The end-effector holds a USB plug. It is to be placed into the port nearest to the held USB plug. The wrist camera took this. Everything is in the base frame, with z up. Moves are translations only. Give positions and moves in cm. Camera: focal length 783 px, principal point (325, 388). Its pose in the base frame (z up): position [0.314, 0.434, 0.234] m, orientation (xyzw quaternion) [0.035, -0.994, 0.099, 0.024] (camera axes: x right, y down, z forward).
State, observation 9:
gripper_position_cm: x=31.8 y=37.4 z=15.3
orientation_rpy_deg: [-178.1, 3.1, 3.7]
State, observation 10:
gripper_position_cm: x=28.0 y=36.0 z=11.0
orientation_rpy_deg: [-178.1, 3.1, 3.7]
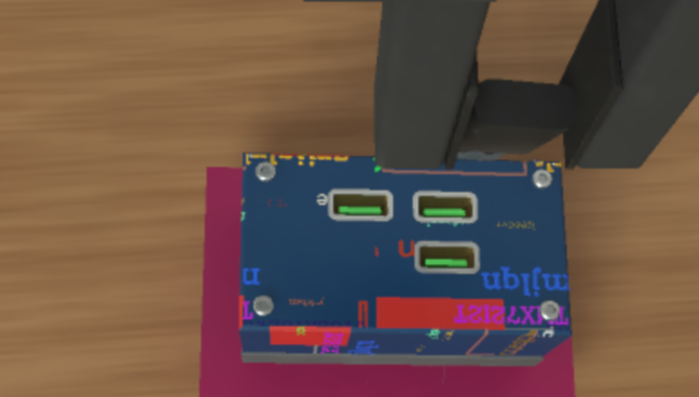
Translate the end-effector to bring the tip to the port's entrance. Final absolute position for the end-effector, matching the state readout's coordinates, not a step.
x=27.8 y=36.0 z=8.2
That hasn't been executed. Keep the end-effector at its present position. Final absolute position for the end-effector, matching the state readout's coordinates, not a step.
x=28.0 y=36.0 z=11.0
